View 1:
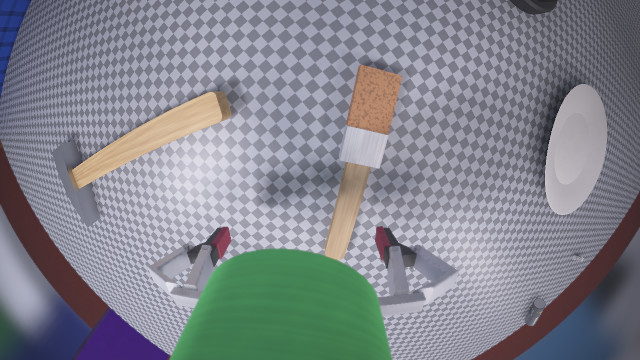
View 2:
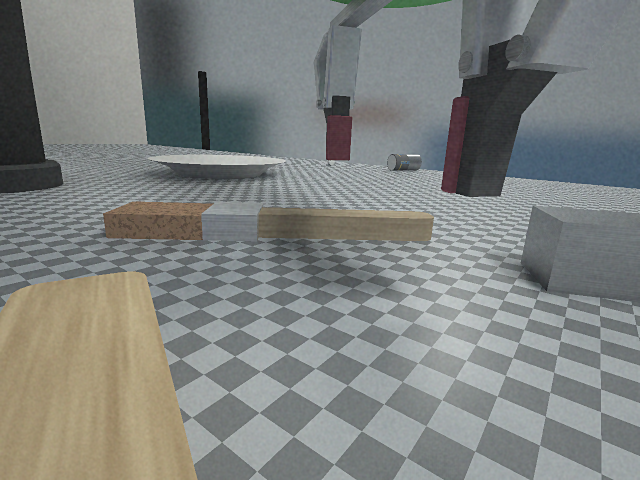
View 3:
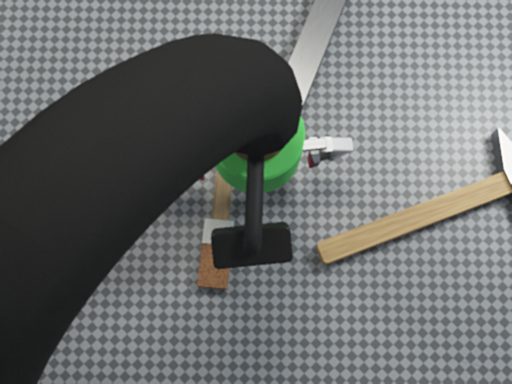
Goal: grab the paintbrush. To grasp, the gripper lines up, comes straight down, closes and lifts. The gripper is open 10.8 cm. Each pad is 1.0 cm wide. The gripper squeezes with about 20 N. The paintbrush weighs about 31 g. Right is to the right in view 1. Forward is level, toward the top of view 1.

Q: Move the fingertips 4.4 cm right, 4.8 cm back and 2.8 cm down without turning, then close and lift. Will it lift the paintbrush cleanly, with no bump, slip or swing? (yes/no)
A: no

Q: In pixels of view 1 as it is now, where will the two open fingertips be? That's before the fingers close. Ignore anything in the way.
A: (294, 262) and (408, 257)

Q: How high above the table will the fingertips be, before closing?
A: 1.0 cm
